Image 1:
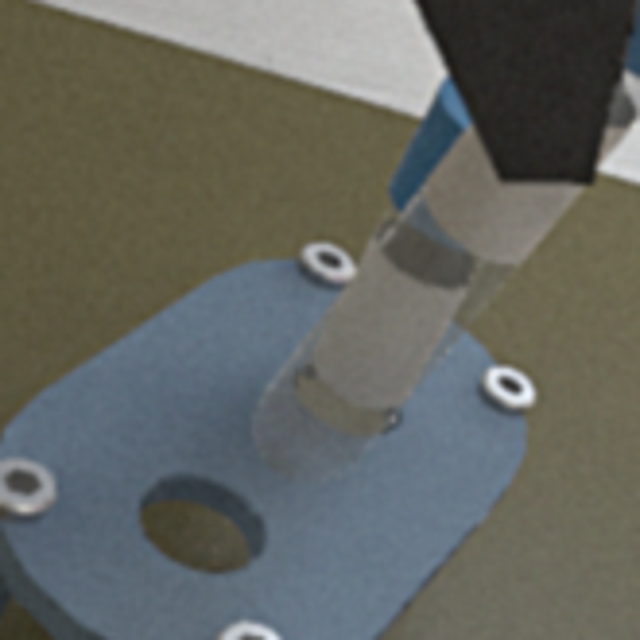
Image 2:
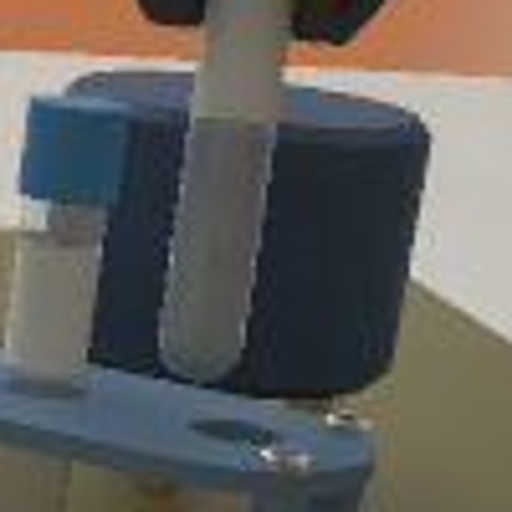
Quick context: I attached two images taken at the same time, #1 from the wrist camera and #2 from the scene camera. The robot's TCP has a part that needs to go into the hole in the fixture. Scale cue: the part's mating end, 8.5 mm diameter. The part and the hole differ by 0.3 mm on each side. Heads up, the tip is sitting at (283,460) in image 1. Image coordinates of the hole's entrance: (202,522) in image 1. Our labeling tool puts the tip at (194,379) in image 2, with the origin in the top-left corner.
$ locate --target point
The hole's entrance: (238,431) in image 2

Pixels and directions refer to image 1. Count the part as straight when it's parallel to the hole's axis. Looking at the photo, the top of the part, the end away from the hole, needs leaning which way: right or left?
left

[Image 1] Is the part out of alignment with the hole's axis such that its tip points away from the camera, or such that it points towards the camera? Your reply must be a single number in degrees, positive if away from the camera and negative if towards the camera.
-1

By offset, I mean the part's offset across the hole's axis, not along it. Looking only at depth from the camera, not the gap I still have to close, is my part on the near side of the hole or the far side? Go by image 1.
It's on the far side.

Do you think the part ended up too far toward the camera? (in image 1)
No

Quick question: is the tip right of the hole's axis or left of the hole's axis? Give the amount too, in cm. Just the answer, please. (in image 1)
Right, 0.31 cm

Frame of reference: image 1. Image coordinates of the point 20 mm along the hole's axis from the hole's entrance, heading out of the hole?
(308,317)

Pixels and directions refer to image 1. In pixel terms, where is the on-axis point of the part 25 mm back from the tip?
(469,227)

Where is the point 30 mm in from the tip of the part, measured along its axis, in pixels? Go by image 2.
(239,80)

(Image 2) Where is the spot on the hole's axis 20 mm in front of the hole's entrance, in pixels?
(269,234)

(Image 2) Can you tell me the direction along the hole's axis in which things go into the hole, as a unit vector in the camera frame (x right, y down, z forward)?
[-0.09, 0.93, 0.35]

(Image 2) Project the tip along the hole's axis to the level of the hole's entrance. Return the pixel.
(189,416)

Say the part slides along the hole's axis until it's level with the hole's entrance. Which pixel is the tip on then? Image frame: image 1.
(264,497)
